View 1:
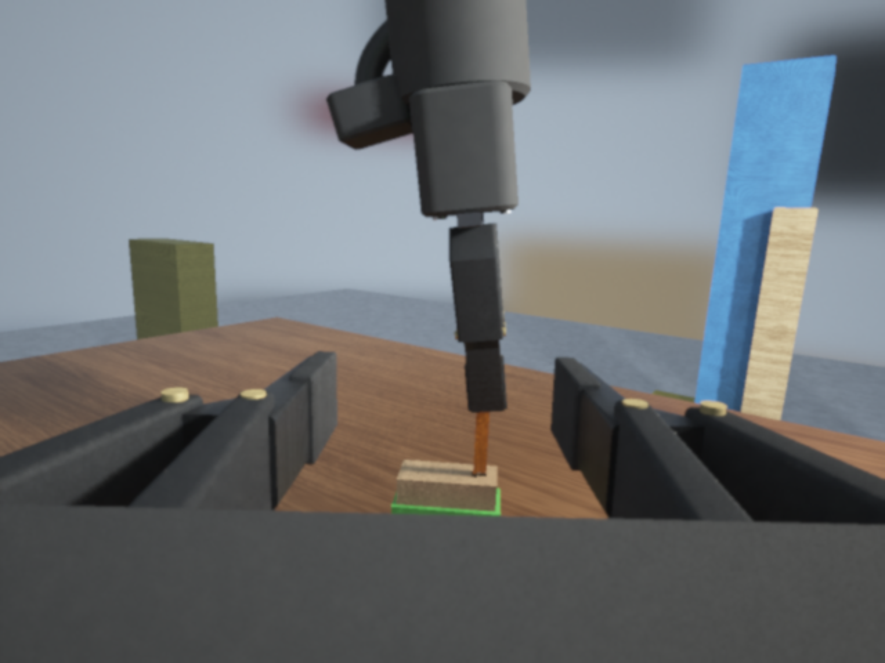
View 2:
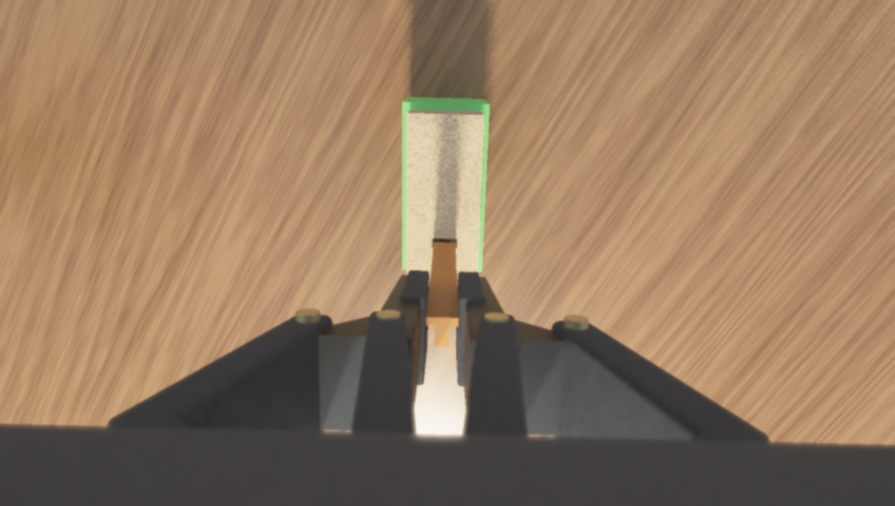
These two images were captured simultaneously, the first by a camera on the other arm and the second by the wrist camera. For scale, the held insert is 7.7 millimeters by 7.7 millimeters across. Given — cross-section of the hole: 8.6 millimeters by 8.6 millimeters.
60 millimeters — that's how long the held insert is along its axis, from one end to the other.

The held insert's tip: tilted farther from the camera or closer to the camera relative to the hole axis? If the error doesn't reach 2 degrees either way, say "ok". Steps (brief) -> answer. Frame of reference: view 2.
If it were straight, the held insert would be seen about 18° from end-on
It's seen about 18° from end-on
Its rear end leans 18 - 18 = 0°
=> ok
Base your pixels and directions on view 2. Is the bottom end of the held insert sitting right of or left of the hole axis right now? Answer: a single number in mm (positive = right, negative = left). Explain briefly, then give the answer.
Tip at [444, 253], hole at [444, 250]
Gap along the axis ≈ 1.9 mm
Pushed straight in, it lands at [444, 251]
Its miss has a component of 0.0 px left
Scale that way ≈ 2.87 px/mm
Offset = 0.0 / 2.87 = 0.0 mm
=> 0.0
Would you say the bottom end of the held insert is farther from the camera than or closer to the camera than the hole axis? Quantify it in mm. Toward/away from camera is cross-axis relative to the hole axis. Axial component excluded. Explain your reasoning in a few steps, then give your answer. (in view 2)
View 2: tip at [444, 253], hole at [444, 250]
View 1: tip at [479, 471], hole at [478, 474]
Let g be the gap along the axis, d the offset away from view 2's camera, and s the offset to the right in view 2
s ≈ 0.0 mm
In view 2 it looks 0.9 mm out along the axis: 0.31 g + 0.95 d = 0.9
In view 1 it looks 1.7 mm out along the axis: 0.89 g + 0.45 s = 1.7
Solving: g = 1.9 mm, d = 0.3 mm
=> 0.3 mm farther
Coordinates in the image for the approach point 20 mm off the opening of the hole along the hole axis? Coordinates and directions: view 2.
[444, 270]
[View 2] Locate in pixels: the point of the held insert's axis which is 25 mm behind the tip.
[443, 279]
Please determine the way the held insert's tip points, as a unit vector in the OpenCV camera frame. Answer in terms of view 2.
[0.00, -0.31, 0.95]
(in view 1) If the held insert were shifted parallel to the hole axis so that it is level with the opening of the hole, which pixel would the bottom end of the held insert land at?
[479, 474]
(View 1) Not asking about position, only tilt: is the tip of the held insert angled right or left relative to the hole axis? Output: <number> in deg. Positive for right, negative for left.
0
